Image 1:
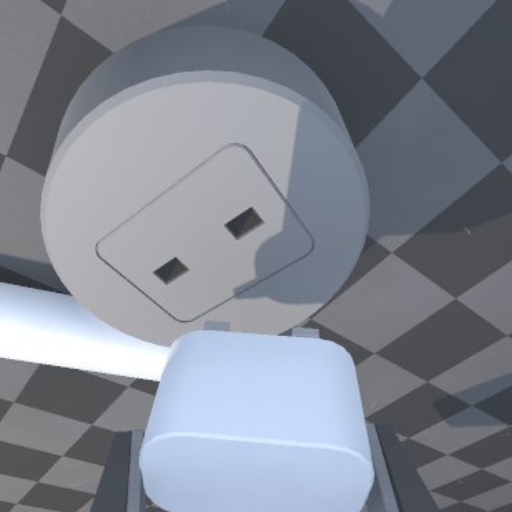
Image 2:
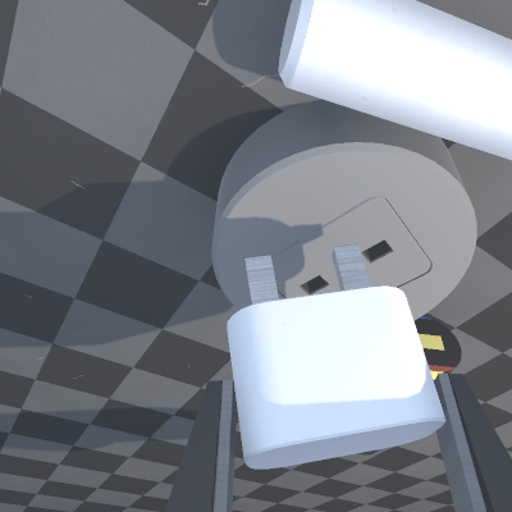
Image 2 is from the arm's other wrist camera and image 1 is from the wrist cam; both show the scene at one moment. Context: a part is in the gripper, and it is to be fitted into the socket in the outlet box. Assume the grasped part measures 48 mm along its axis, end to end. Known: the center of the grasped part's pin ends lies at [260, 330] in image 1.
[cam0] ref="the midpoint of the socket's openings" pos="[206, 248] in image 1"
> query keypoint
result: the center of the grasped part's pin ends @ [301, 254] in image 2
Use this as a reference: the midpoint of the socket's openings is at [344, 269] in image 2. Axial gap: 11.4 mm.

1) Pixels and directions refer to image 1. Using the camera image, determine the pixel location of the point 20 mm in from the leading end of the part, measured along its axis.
[258, 382]

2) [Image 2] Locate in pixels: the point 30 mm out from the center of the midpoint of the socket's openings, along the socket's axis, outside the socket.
[355, 352]

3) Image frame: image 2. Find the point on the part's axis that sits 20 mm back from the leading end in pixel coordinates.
[317, 325]

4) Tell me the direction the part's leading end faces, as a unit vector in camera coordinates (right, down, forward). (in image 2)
[-0.18, -0.89, 0.41]

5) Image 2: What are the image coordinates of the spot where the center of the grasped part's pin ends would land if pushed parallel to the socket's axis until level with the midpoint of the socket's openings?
[300, 224]

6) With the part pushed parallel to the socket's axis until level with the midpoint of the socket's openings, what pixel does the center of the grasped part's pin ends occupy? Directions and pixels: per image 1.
[256, 298]

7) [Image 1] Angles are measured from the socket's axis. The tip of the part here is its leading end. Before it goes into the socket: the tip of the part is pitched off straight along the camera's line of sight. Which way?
Away from the lens

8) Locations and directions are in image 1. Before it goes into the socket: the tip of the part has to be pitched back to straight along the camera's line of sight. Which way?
Toward the lens

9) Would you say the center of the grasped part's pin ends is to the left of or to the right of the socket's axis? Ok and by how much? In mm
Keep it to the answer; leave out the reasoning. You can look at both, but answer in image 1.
right, 11 mm

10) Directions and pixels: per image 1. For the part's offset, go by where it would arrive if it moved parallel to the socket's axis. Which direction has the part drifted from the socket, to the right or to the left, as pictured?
It has drifted to the right.

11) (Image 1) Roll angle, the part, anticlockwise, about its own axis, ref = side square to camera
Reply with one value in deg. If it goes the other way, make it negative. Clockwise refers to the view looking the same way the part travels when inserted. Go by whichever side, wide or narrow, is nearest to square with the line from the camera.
-2

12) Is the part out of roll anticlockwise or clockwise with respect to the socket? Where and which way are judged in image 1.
clockwise

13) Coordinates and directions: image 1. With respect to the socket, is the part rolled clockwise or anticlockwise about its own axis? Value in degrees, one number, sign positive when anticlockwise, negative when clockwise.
-38

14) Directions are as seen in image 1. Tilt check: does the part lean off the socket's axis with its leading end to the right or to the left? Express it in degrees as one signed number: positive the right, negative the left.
7

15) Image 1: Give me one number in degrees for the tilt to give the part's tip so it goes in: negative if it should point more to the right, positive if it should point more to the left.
+7°

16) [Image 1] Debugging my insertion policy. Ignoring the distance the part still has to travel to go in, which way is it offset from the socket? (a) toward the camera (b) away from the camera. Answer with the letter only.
b

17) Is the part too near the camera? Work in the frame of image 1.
No

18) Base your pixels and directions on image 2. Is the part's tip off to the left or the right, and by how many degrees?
The left, 7°

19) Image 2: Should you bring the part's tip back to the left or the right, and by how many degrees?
The right, 7°
